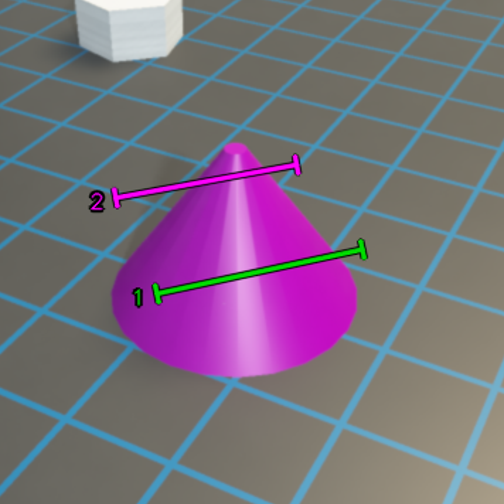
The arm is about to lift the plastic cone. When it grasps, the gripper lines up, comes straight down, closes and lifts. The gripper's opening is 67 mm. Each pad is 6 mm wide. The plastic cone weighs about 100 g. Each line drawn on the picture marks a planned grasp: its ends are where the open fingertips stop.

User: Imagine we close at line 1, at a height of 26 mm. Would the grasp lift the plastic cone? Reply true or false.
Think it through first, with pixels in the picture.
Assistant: Open fingertips: (156, 293) and (362, 249)
Way in: clear.
The fingers overlap it by 4 mm from their tips.
They only catch its edge, so the first finger pushes it aside.
Answer: false
